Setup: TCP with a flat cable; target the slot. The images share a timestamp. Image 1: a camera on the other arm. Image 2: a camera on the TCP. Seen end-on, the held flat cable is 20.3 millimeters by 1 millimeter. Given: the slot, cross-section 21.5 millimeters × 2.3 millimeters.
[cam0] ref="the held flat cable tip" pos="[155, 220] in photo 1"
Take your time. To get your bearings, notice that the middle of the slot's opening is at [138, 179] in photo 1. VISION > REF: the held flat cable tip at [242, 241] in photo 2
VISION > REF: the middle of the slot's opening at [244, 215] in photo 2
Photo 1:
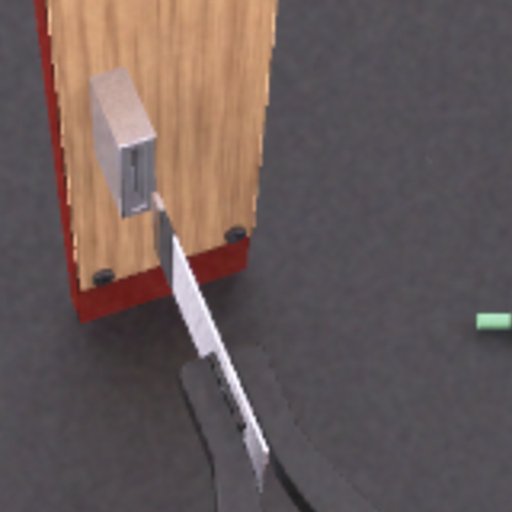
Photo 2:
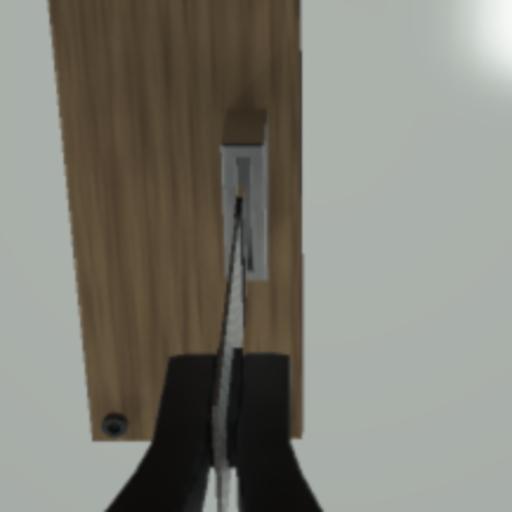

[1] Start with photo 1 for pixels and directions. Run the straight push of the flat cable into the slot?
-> Yes. It's lined up and straight, so push it straight in.
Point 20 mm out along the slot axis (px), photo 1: [175, 265]
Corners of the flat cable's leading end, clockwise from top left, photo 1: [152, 193], [157, 191], [158, 245], [153, 247]
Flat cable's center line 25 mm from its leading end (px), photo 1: [202, 330]
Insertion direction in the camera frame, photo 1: [-0.33, -0.83, 0.45]
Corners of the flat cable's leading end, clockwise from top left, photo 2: [237, 185], [244, 185], [247, 294], [241, 294]
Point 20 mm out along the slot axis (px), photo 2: [238, 274]
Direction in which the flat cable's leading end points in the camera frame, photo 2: [-0.02, -0.35, 0.94]
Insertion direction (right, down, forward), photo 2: [-0.02, -0.35, 0.94]
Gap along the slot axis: 9.5 mm
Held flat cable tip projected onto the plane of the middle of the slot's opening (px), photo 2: [245, 214]
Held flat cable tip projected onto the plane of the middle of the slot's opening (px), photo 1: [138, 180]
